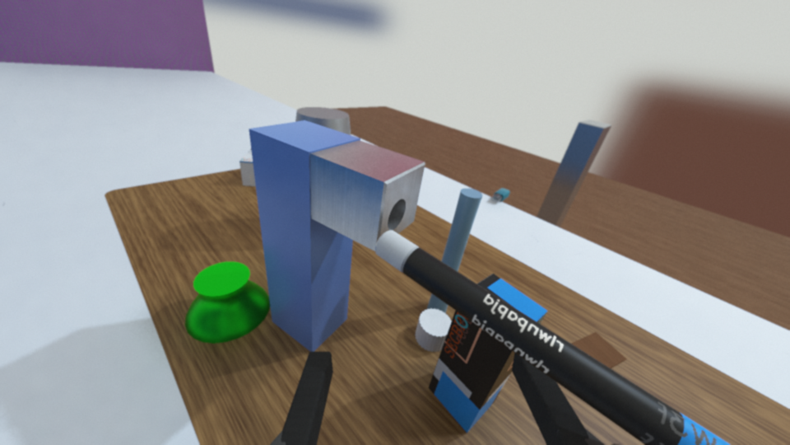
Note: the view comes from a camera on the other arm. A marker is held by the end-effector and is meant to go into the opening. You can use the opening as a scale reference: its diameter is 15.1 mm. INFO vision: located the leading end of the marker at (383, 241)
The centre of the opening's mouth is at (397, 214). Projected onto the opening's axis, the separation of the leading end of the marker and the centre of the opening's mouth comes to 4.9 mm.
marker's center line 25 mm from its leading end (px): (435, 276)
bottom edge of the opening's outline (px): (390, 230)
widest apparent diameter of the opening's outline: 34 px
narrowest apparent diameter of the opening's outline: 13 px
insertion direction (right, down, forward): [-0.84, -0.37, 0.41]
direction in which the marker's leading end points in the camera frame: [-0.76, -0.46, 0.46]
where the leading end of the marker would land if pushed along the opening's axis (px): (373, 236)

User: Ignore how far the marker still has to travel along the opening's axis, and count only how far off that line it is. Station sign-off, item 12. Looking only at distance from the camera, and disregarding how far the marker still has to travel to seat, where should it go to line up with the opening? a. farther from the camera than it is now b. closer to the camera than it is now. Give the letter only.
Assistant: a

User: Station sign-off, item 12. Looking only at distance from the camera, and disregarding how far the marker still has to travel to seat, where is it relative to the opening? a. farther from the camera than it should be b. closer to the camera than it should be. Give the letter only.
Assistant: b

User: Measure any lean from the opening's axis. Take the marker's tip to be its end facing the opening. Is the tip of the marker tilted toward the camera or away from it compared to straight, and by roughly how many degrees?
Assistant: Away from the camera, 3°

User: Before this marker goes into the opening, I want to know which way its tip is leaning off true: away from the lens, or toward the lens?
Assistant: Away from the lens

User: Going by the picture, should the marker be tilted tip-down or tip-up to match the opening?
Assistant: tip-down

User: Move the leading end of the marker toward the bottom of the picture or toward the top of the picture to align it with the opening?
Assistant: up

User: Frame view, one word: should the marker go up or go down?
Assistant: up
